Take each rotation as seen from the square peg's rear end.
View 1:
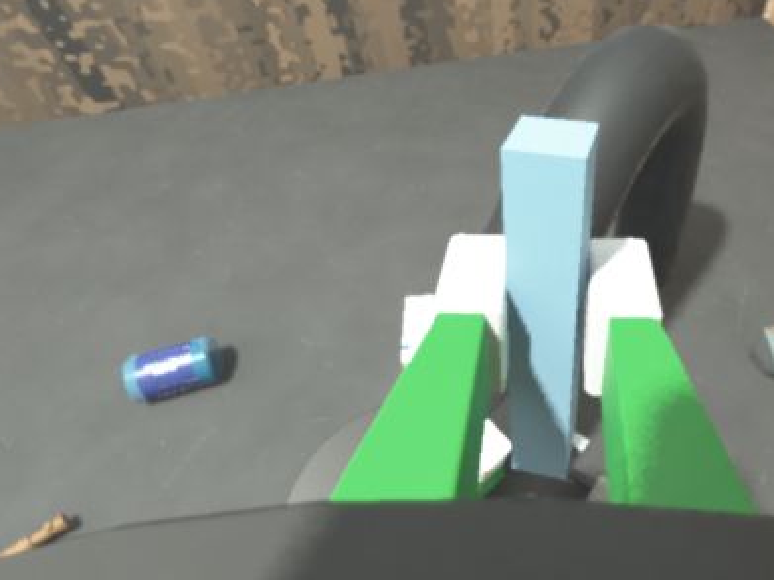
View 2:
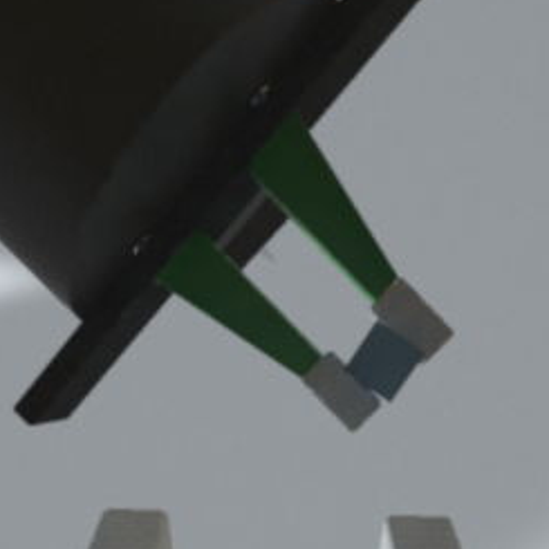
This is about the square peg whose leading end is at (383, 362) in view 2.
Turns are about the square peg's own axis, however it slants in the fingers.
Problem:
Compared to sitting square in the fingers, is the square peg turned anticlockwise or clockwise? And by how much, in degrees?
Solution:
11° clockwise
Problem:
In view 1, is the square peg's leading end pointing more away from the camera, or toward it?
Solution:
away
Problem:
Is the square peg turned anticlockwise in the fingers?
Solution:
no
